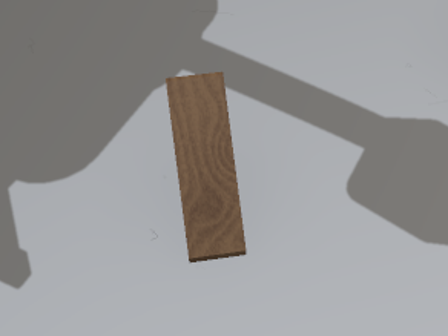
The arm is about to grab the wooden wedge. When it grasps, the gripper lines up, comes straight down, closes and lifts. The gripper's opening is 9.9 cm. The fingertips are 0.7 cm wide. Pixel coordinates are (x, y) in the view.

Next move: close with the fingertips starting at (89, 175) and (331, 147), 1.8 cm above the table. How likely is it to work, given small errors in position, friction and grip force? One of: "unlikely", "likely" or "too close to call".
likely
